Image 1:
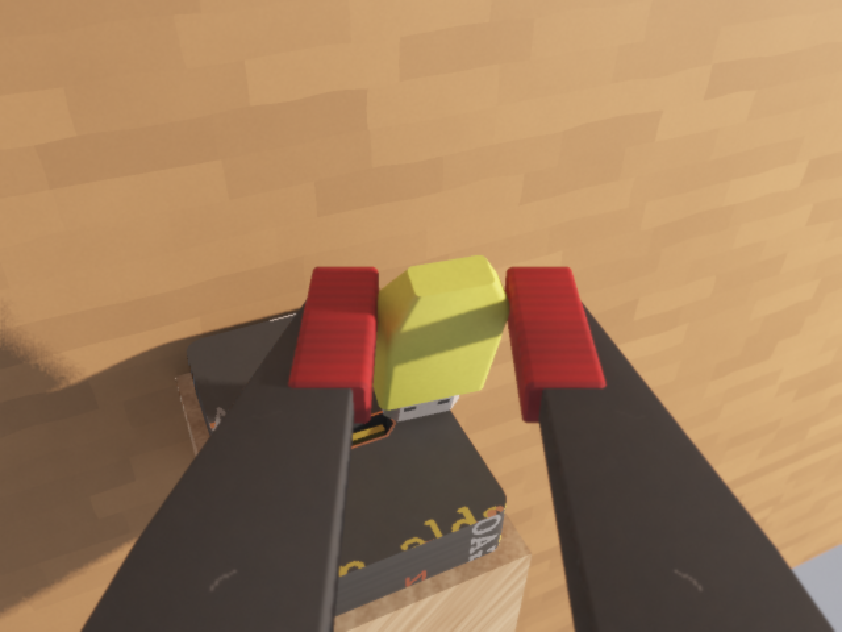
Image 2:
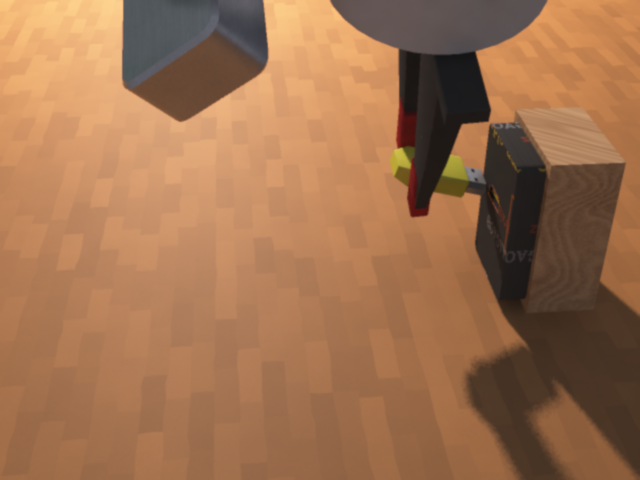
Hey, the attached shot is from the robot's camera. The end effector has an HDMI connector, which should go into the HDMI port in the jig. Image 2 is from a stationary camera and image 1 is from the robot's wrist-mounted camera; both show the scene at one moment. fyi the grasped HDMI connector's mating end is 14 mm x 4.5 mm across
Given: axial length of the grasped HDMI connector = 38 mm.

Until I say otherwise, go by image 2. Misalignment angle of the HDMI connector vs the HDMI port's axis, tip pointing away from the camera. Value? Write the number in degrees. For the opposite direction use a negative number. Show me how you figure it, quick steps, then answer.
If it were straight, the HDMI connector would be seen about 75° from end-on
It's seen about 66° from end-on
Its back end leans 75 - 66 = 9° toward the camera, so its tip points away from the camera
=> 9
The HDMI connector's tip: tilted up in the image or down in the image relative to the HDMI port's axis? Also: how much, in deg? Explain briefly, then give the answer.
Tip at [481, 181]
30 mm back along its center line: [413, 167]
If it were straight, that would be at [409, 184]
The difference has a component of 16.3 px up in the image
At about 2.5 px/mm, that's 16.3 / 2.5 = 6.5 mm
Its back end leans asin(6.5 / 30) = 13° that way, so its tip points down in the image
=> 13° down
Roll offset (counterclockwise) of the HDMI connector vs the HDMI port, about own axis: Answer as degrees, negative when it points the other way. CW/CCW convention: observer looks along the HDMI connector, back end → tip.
-7
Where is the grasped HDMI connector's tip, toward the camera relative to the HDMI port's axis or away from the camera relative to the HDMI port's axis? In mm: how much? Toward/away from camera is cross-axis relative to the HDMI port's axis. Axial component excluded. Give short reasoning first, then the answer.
Image 2: tip at [481, 181], HDMI port at [494, 197]
Image 1: tip at [420, 405], HDMI port at [354, 433]
Let g be the gap along the axis, d the offset away from image 2's camera, and s the offset downward in image 2
s ≈ -6.6 mm
In image 2 it looks 4.7 mm out along the axis: 0.96 g + 0.27 d = 4.7
In image 1 it looks 12.1 mm across the axis (right is positive): 0.65 d - 0.76 s = 12.1
Solving: g = 1.8 mm, d = 10.9 mm
=> 10.9 mm away
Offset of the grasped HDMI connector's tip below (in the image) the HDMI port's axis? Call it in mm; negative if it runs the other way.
-6.6
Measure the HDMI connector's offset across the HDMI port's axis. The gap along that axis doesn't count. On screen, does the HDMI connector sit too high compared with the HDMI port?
Yes
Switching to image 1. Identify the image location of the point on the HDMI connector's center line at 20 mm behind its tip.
[434, 346]
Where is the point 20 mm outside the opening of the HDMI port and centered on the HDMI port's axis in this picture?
[350, 350]
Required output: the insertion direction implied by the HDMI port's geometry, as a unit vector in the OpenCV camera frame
[-0.03, 0.76, 0.64]
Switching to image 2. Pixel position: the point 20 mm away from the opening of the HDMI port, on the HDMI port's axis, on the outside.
[444, 199]
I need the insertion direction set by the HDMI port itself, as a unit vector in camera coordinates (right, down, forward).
[1.00, -0.04, 0.08]
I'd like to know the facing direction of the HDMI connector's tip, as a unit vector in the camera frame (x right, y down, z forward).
[0.95, 0.17, 0.25]
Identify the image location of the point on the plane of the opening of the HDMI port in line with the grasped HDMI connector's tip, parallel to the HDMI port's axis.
[486, 181]
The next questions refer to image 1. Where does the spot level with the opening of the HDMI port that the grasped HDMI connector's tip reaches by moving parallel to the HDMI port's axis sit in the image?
[420, 412]
